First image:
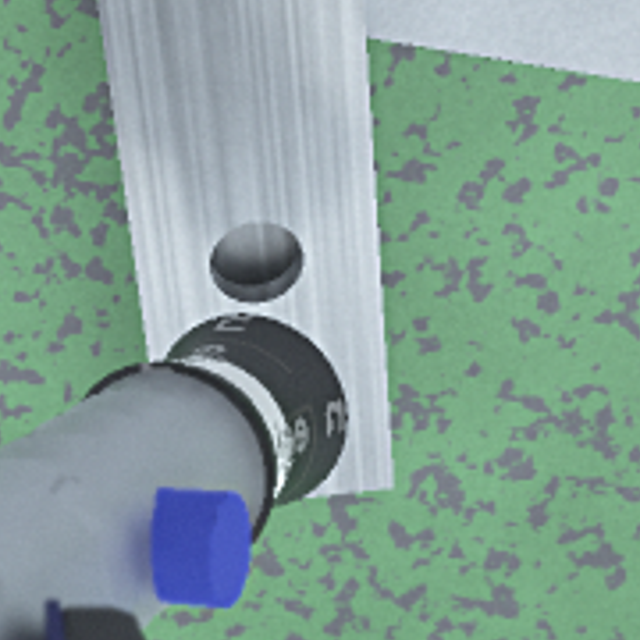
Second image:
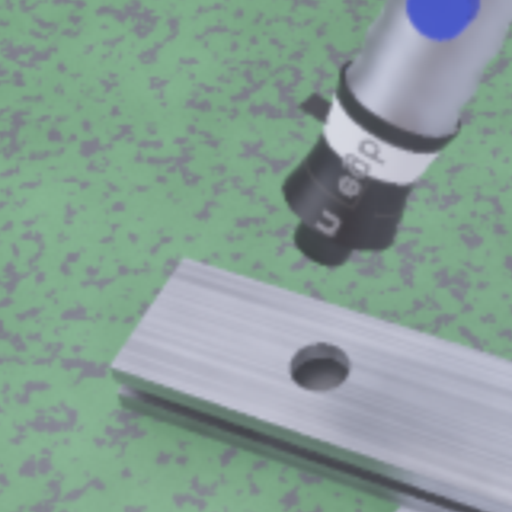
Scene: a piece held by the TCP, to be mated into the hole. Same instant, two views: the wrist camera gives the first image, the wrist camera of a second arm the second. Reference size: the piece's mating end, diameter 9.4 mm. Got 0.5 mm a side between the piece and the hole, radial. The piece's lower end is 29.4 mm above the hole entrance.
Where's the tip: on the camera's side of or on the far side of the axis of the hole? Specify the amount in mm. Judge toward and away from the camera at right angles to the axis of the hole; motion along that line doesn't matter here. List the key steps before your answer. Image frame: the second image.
The second image: tip at (320, 248), hole at (319, 367)
The first image: tip at (273, 393), hole at (256, 263)
Let g be the gap along the axis, d the offset away from the second image's camera, and s the offset to the right in the second image
s ≈ 1.5 mm
In the second image it looks 18.1 mm out along the axis: 0.61 g + 0.79 d = 18.1
In the first image it looks -0.9 mm across the axis (right is positive): -0.92 d - 0.39 s = -0.9
Solving: g = 29.2 mm, d = 0.3 mm
=> 0.3 mm to the far side
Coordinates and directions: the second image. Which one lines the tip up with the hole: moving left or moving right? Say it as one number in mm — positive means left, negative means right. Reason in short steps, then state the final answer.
Tip at (320, 248), hole at (319, 367)
Gap along the axis ≈ 29.4 mm
Pushed straight in, it lands at (328, 364)
Its miss has a component of 8.6 px right
Scale that way ≈ 5.91 px/mm
Offset = 8.6 / 5.91 = 1.5 mm
=> +1.5
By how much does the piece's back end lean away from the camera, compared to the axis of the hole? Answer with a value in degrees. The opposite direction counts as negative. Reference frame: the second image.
+12
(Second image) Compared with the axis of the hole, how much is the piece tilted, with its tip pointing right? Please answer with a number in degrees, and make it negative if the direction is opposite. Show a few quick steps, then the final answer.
Tip at (320, 248)
30 mm back along its center line: (407, 87)
If it were straight, that would be at (309, 100)
The difference has a component of 100.4 px right
At about 7.2 px/mm, that's 100.4 / 7.2 = 13.9 mm
Its back end leans asin(13.9 / 30) = 28° that way, so its tip points left
=> -28
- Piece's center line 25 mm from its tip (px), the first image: (179, 461)
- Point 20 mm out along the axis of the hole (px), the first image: (275, 353)
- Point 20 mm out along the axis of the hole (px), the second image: (313, 290)
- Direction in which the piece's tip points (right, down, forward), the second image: [-0.42, 0.74, 0.52]
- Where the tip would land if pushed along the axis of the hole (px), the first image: (246, 255)
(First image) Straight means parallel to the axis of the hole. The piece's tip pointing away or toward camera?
away
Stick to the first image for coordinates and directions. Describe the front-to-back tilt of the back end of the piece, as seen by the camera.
Leaning toward the camera
